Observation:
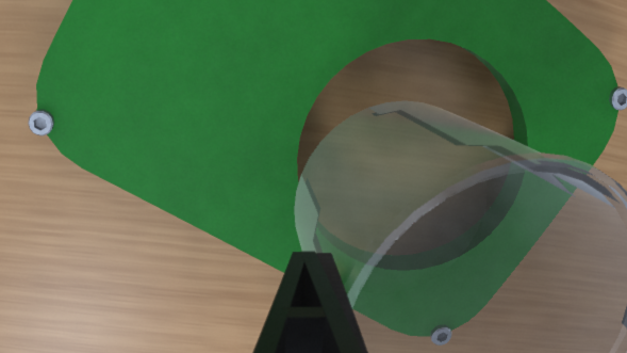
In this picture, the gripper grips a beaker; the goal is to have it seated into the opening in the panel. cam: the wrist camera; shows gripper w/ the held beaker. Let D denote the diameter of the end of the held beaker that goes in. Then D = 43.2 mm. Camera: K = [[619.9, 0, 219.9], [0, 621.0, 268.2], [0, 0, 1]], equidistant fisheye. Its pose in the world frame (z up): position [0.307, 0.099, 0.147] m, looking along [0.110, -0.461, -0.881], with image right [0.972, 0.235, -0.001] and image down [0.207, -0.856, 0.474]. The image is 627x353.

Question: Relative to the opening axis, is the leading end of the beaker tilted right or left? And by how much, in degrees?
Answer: Left, 5.1 deg
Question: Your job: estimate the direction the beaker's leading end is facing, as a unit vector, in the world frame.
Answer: [-0.09, -0.02, -1.00]
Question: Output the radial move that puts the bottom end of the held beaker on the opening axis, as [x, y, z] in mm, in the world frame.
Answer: [6.6, 6.7, 0.0]
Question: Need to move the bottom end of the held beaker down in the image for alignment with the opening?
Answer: No
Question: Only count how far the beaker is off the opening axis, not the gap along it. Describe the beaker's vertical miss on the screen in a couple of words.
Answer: Too far down
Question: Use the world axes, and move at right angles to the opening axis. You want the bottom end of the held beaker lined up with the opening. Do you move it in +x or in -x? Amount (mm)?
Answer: +x, 7 mm
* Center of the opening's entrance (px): x=418, y=161
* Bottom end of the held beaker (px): x=396, y=203
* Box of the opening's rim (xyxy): [297, 39, 527, 269]
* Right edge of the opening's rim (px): x=525, y=166
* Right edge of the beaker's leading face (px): x=487, y=202
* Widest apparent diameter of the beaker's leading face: 207 px
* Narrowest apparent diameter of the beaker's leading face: 180 px
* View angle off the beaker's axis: 30.8 deg
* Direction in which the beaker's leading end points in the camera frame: [-0.09, -0.48, 0.87]
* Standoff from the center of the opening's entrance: 13 mm
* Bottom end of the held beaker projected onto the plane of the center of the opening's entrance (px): x=382, y=181
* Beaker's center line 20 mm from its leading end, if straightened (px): x=425, y=247
